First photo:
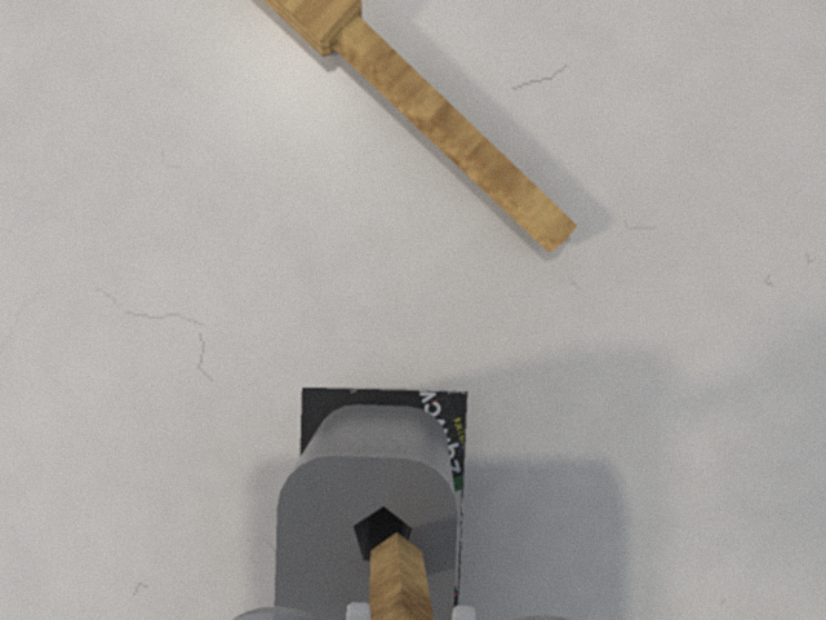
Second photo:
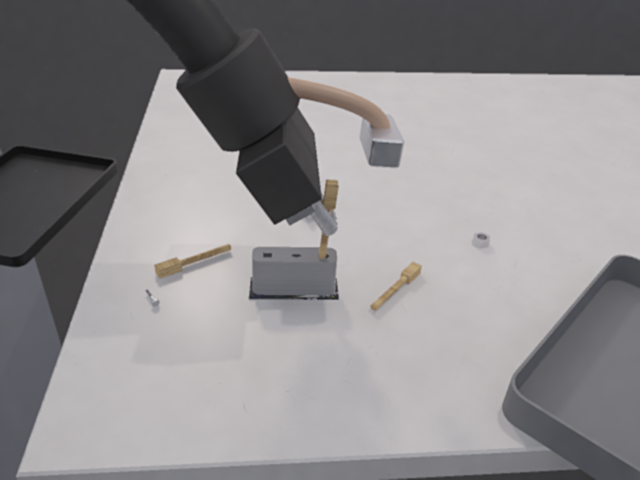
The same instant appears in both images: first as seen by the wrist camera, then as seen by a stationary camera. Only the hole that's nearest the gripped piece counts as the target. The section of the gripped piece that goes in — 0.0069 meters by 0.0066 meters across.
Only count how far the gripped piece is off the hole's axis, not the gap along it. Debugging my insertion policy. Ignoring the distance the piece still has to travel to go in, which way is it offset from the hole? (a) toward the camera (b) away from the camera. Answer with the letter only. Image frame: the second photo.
a
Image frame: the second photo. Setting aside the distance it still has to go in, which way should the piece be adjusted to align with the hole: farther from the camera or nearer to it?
Farther
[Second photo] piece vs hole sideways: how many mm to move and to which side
2.7 mm, right
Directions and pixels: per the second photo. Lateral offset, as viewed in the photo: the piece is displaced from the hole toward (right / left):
Left
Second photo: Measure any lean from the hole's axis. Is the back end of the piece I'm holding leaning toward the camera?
Yes.
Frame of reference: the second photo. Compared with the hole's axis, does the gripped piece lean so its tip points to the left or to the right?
Left
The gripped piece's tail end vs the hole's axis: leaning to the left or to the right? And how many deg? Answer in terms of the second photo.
4° right
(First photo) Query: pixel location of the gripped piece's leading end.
(396, 559)
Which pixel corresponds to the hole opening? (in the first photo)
(382, 536)
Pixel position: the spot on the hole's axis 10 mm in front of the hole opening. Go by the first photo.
(378, 567)
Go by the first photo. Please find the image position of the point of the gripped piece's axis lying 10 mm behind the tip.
(398, 586)
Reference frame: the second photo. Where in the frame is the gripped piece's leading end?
(321, 256)
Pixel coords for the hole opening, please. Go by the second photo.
(325, 255)
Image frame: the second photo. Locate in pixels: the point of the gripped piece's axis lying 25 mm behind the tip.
(325, 233)
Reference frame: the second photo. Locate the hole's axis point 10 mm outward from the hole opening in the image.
(325, 246)
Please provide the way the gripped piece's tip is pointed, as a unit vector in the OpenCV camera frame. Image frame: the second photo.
[-0.11, 0.82, 0.57]
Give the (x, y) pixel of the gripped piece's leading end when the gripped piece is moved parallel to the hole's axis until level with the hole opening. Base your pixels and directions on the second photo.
(321, 257)
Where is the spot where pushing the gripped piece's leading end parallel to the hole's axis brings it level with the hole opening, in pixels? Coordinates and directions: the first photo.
(396, 558)
